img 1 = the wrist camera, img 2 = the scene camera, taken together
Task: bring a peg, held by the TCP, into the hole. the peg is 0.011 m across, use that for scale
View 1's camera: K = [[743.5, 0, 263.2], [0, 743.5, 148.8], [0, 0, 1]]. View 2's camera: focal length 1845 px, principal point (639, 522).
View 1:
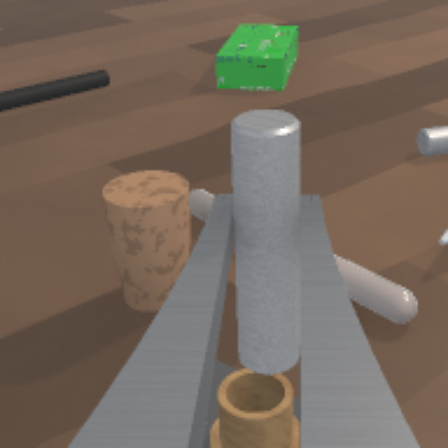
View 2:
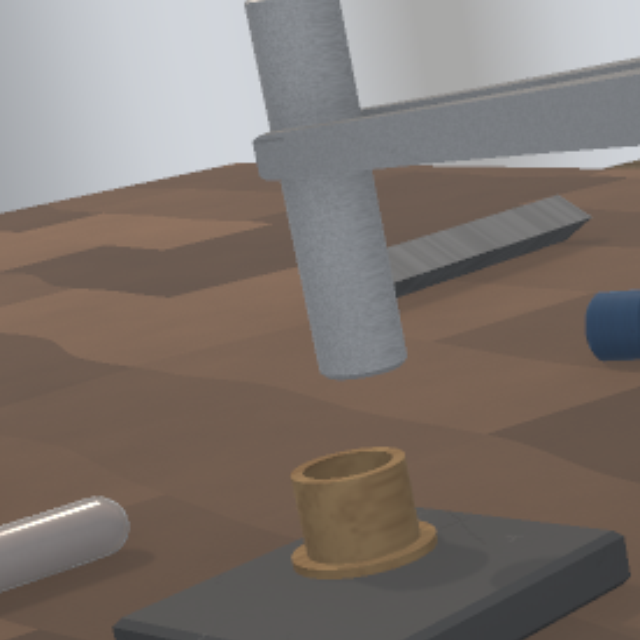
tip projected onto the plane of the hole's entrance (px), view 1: (269, 405)
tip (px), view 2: (364, 369)
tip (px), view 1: (269, 357)
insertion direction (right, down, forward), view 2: [0.15, 0.94, 0.31]
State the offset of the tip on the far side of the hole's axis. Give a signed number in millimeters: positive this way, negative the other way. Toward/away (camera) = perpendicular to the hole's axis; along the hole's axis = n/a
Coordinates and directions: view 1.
-3.9
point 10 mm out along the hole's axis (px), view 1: (254, 349)
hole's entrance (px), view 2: (347, 464)
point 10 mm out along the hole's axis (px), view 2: (332, 388)
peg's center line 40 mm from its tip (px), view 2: (300, 42)
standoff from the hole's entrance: 11.2 mm
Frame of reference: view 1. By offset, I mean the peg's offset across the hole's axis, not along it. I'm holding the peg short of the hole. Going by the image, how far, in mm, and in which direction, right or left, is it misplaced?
2.7 mm, right
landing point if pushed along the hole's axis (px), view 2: (381, 454)
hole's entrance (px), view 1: (255, 392)
